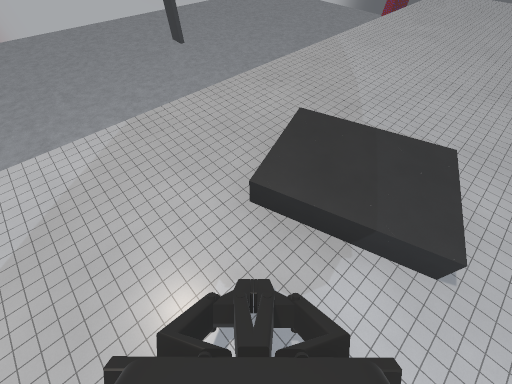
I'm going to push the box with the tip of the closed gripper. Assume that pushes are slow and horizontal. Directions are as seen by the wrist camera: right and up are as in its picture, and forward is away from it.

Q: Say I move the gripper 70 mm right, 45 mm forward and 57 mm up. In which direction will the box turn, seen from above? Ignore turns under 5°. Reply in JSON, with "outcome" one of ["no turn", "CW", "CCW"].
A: {"outcome": "no turn"}
